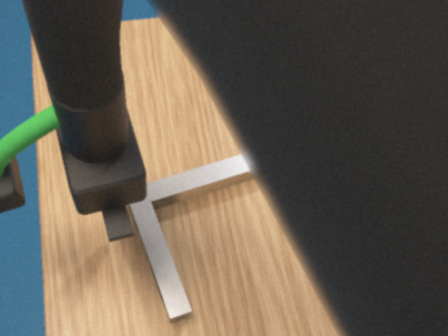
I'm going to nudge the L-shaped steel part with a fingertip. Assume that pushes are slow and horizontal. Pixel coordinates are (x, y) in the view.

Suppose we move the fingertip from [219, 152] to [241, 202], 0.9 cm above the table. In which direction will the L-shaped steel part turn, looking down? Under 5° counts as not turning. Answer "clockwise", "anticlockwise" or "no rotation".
clockwise
